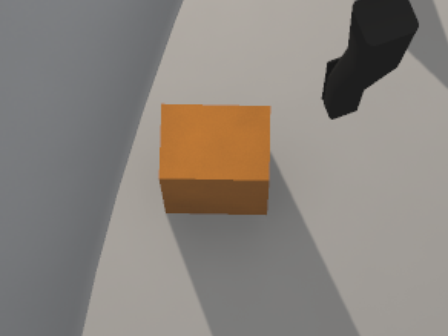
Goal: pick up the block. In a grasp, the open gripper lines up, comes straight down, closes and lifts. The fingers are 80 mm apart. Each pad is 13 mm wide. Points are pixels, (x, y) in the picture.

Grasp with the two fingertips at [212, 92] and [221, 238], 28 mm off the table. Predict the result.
It's held firmly, and lifts cleanly.
